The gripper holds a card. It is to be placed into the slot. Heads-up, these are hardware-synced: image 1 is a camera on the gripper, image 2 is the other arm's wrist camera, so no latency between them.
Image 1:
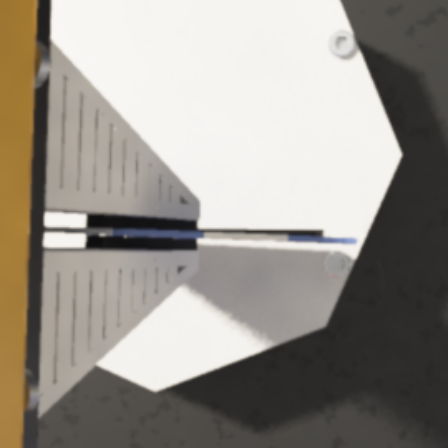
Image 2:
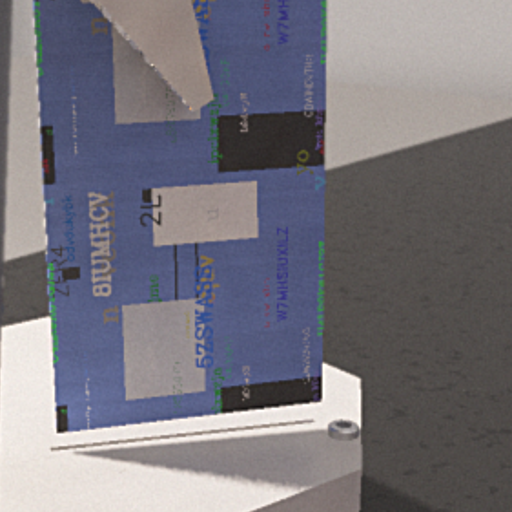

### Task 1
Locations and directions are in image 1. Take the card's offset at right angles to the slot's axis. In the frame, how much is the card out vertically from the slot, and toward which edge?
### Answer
1.5 mm, toward the bottom edge
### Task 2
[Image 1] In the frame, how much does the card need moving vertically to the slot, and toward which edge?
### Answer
1.5 mm, toward the top edge
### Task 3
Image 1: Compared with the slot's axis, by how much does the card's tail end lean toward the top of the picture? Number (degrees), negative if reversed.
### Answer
0
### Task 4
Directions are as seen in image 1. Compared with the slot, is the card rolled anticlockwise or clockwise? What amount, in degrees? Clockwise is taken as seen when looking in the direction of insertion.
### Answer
Clockwise, 2°
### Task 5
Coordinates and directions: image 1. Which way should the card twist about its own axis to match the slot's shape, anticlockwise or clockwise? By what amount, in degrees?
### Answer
Anticlockwise, 2°
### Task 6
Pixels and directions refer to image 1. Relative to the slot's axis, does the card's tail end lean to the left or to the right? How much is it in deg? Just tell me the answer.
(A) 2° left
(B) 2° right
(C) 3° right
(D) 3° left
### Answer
A
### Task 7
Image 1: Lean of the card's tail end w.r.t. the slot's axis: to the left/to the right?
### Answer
Left
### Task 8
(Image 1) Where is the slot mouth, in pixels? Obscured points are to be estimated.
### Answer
[213, 231]
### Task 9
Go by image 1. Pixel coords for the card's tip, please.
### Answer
[214, 237]
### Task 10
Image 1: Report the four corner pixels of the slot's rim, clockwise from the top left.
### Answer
[107, 227], [321, 229], [321, 236], [107, 233]
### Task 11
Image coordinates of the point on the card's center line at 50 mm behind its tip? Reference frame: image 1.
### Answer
[187, 235]
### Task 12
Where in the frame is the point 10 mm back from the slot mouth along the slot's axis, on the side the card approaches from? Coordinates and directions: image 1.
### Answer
[210, 231]
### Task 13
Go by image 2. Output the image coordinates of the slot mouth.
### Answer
[186, 434]
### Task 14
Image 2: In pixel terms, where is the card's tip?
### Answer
[192, 417]
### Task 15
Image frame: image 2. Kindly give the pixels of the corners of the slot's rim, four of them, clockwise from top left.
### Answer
[53, 447], [310, 419], [313, 422], [54, 450]
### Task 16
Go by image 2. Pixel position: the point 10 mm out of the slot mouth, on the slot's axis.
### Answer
[187, 388]
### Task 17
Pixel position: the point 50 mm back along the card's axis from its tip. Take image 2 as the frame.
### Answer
[187, 169]
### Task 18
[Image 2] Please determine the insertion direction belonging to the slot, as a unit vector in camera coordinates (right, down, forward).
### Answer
[-0.01, 0.96, 0.28]
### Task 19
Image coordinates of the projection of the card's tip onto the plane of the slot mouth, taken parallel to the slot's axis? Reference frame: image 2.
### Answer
[192, 437]
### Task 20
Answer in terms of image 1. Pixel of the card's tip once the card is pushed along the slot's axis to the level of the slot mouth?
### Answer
[215, 237]
